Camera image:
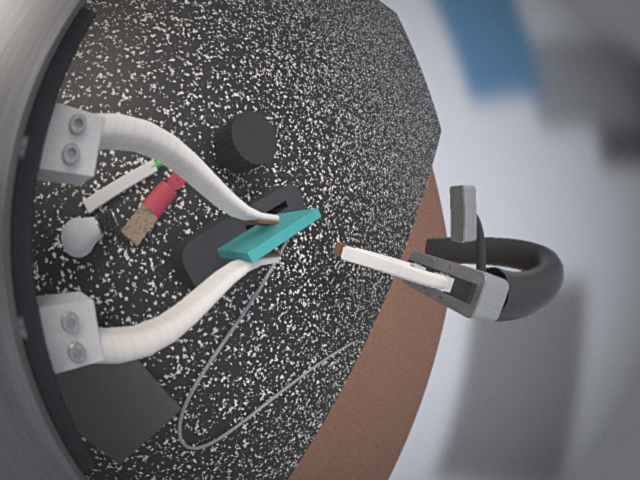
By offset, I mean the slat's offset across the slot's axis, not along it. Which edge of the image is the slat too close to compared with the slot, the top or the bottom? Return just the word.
bottom

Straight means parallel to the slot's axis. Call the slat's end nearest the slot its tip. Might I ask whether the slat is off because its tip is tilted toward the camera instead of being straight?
No

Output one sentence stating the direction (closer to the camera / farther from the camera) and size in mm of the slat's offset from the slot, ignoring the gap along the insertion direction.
The slat is 31.3 mm closer to the camera.

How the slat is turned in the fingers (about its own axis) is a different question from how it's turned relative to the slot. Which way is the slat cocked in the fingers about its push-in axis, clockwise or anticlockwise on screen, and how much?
anticlockwise, 29°

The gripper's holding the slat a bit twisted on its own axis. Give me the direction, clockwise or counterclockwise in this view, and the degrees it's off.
Counterclockwise, 29°

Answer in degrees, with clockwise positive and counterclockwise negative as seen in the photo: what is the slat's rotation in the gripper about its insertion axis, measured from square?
-29°
